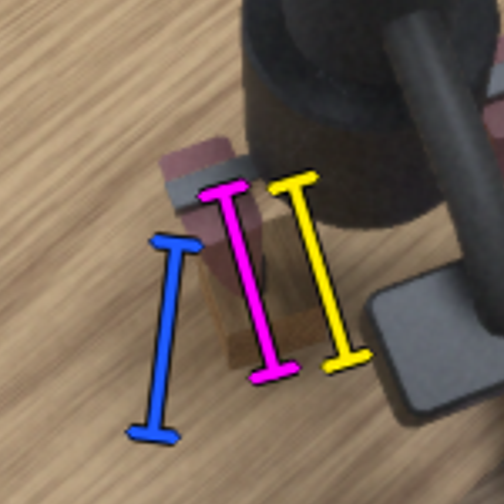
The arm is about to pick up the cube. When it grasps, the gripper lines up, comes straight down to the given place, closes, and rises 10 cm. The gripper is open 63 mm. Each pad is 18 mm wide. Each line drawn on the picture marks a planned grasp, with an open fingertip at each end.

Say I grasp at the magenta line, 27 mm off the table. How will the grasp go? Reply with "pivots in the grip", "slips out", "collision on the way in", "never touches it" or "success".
success
